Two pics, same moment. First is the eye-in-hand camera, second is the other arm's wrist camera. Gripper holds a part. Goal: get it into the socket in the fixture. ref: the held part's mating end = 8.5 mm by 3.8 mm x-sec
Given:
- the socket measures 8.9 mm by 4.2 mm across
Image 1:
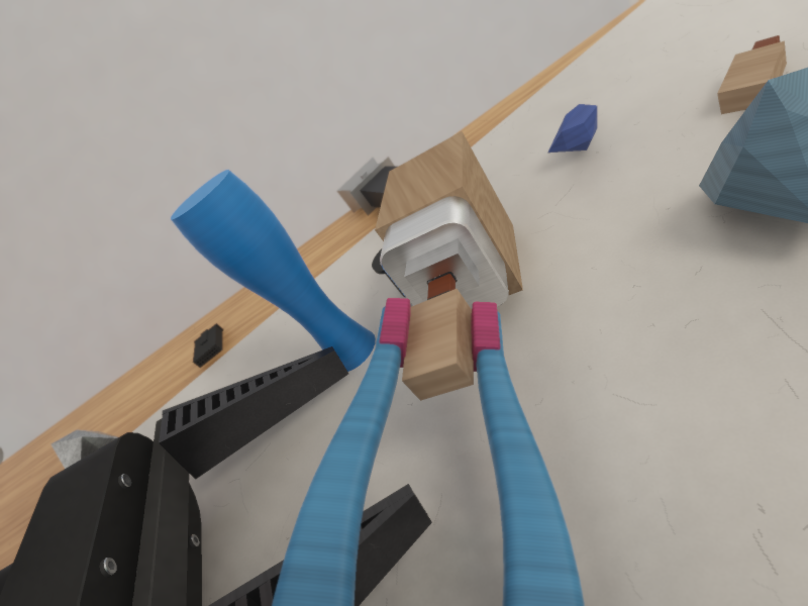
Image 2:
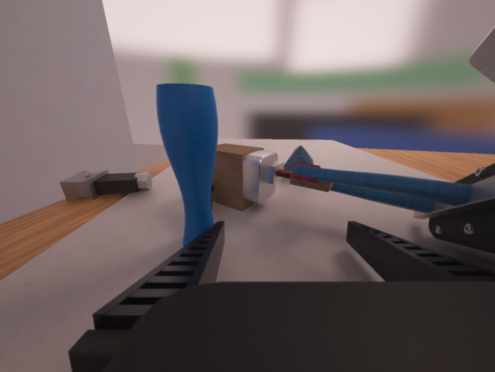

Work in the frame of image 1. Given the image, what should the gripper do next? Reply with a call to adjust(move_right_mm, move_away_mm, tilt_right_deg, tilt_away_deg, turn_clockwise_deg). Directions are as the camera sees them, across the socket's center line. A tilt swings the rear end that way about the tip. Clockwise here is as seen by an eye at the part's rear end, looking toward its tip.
adjust(0.0, 0.0, 0, 0, 0)

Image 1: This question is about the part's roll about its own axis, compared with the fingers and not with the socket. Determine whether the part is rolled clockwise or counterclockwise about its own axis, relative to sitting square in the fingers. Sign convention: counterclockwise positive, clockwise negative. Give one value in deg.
+31
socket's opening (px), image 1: (441, 281)
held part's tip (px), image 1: (441, 281)
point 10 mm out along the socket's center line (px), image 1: (440, 301)
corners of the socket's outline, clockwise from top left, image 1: (427, 281), (450, 271), (456, 280), (433, 290)
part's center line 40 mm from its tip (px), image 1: (437, 377)
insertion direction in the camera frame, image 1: [0.09, -0.67, 0.74]
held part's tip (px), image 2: (279, 172)
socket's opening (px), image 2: (278, 172)
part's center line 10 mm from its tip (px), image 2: (290, 174)
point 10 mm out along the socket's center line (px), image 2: (290, 174)
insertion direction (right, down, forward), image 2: [-0.84, -0.21, 0.50]
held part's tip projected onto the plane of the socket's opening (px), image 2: (278, 172)
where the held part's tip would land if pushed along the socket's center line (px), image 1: (441, 281)
